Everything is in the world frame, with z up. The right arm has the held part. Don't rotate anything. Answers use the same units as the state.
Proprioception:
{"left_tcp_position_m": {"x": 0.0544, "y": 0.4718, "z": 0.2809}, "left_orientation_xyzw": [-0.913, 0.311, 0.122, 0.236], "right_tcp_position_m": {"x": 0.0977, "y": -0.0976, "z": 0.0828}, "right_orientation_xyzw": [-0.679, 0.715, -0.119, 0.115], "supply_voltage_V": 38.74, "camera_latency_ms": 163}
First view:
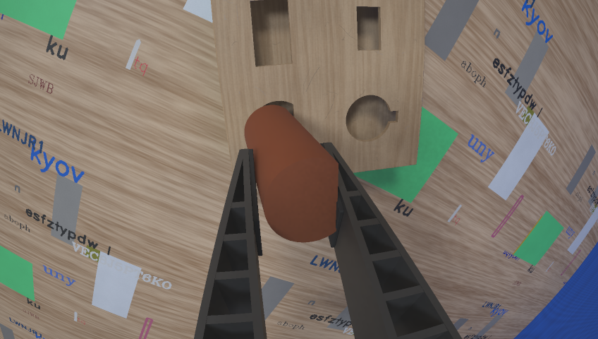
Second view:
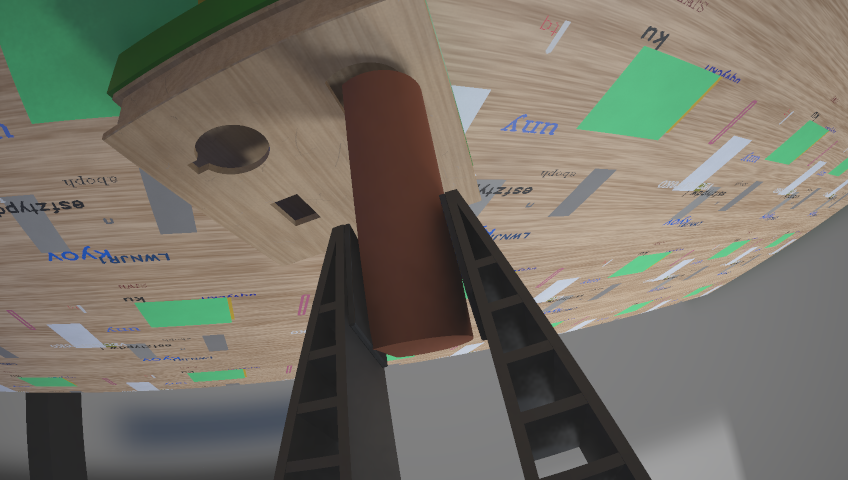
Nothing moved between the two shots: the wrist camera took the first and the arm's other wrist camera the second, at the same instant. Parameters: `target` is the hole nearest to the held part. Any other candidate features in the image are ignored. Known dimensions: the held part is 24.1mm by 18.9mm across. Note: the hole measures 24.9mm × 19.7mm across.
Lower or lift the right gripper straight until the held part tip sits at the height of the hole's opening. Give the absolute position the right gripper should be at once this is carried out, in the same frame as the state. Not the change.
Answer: {"x": 0.0977, "y": -0.0976, "z": 0.0790}
